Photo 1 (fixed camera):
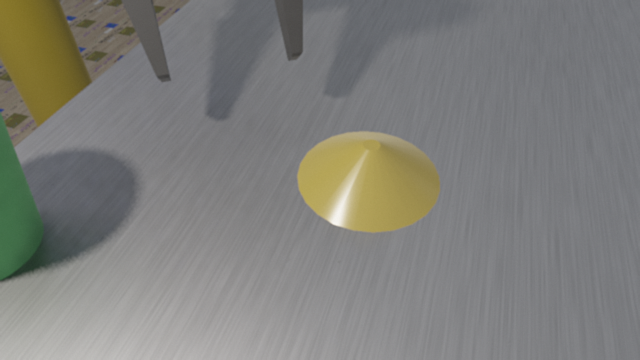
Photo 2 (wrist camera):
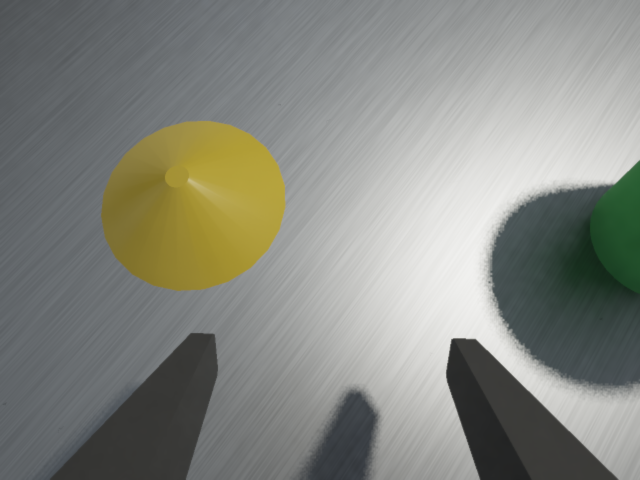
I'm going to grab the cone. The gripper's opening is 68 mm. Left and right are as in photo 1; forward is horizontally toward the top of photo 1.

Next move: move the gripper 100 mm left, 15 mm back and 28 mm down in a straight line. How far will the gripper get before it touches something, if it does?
All the way
